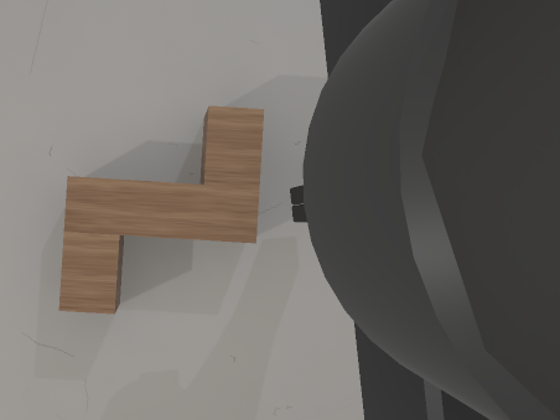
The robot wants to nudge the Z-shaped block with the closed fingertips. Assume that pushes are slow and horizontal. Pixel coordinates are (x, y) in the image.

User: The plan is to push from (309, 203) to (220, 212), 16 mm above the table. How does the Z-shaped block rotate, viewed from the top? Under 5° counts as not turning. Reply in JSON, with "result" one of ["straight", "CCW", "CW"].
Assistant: {"result": "straight"}
